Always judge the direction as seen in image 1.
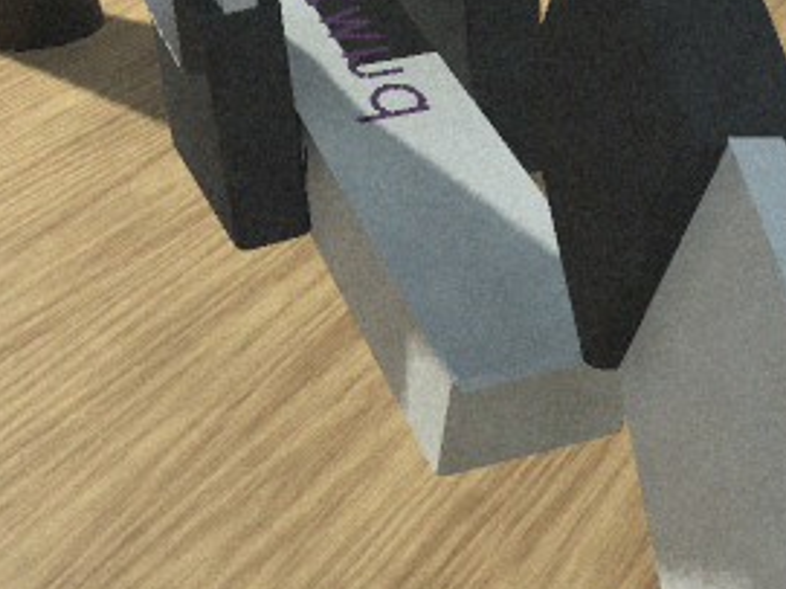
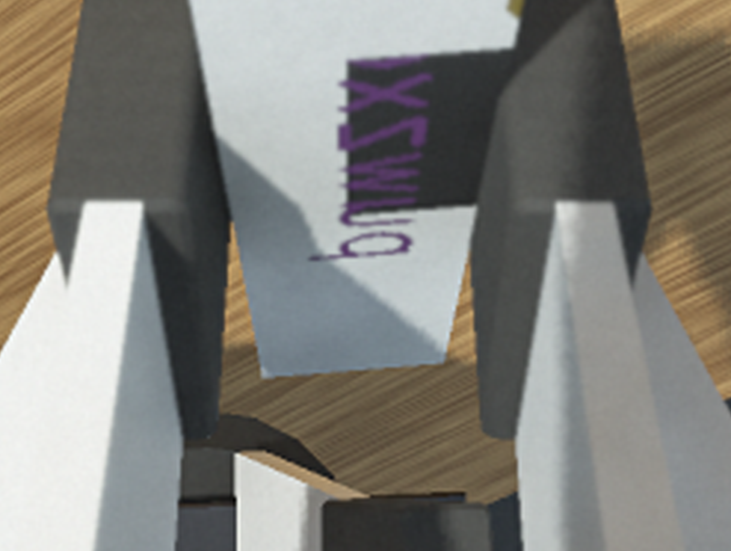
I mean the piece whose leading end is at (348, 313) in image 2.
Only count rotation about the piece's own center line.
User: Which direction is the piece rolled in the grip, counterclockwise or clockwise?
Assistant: Clockwise
